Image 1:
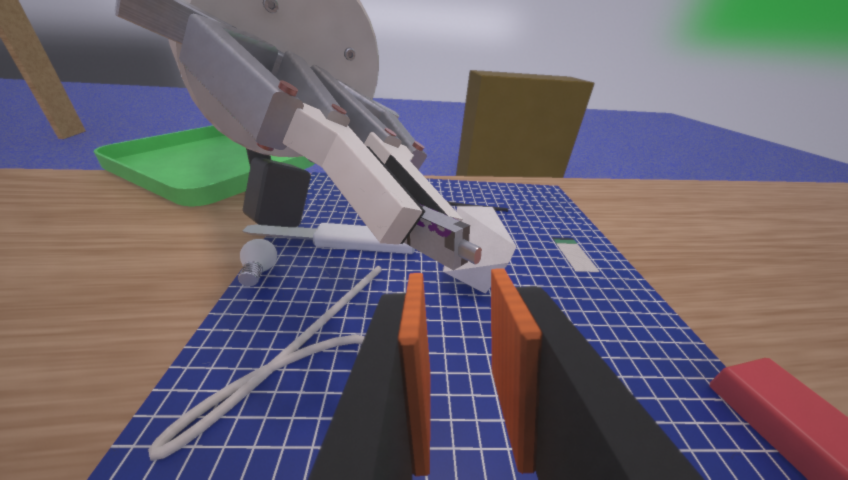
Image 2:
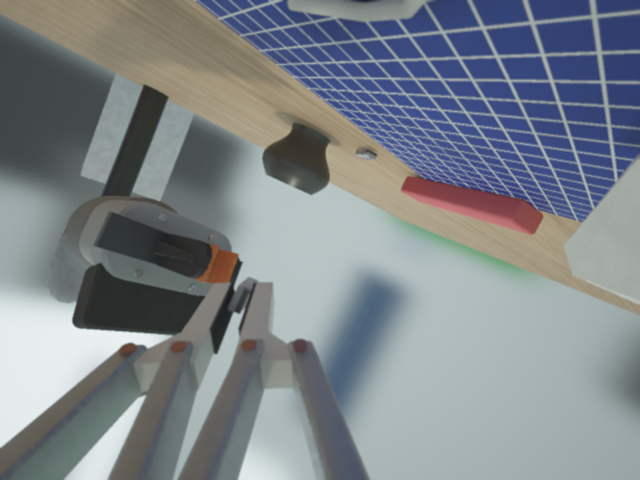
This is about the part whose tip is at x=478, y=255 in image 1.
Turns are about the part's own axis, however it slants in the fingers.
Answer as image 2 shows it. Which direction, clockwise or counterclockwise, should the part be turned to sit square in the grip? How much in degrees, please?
25° counterclockwise

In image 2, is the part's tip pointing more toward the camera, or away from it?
Away

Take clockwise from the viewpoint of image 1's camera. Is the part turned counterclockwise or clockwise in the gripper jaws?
Counterclockwise

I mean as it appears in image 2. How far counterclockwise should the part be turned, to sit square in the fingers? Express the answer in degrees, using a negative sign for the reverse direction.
+25
